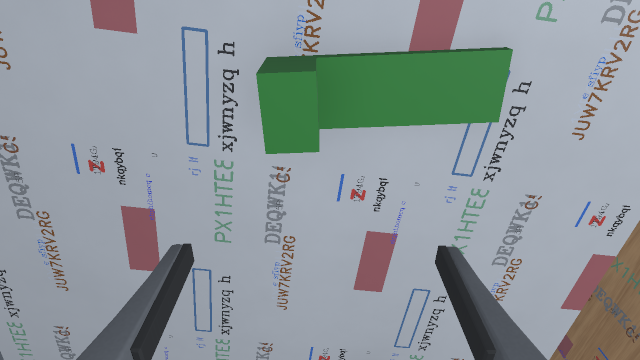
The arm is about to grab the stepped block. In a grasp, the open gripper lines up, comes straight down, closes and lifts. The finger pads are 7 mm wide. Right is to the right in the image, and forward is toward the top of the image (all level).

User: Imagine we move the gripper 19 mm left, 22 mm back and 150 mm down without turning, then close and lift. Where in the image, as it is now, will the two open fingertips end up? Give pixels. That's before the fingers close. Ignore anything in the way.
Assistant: [235, 132] and [339, 134]

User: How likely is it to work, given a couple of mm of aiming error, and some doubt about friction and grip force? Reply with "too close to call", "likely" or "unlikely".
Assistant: too close to call
